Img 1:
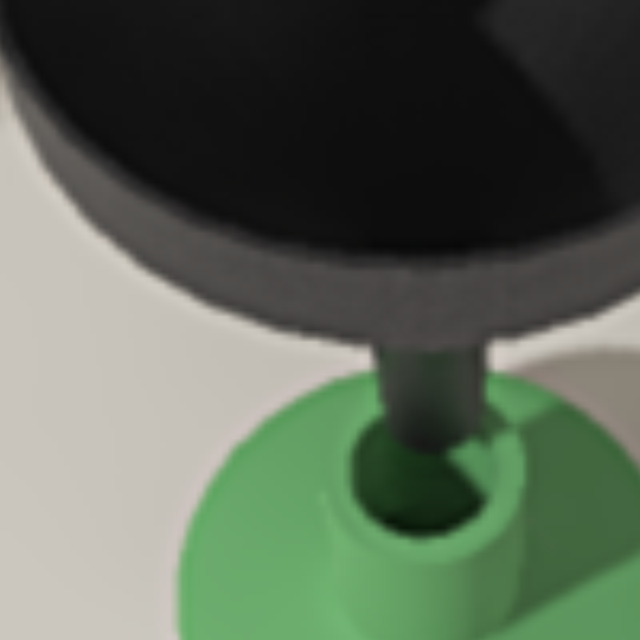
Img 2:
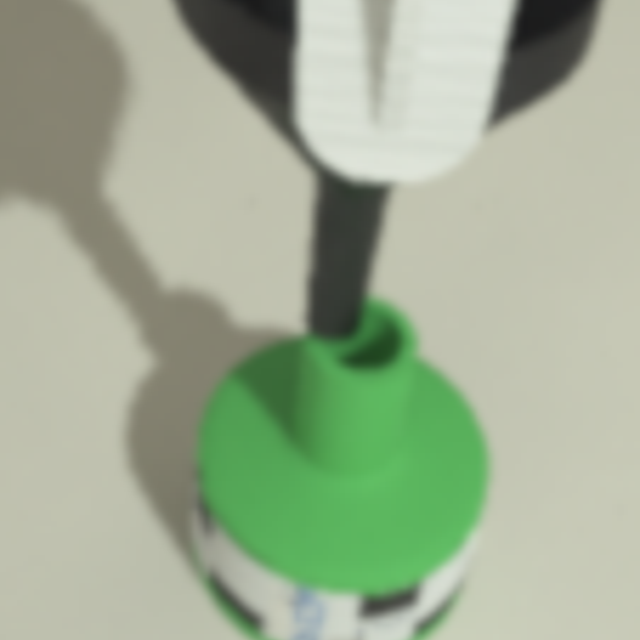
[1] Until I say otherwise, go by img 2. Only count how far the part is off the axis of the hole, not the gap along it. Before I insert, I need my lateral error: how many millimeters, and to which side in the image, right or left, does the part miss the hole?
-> 5 mm, left
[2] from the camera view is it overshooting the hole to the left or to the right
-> to the left
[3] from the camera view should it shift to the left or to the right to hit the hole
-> to the right
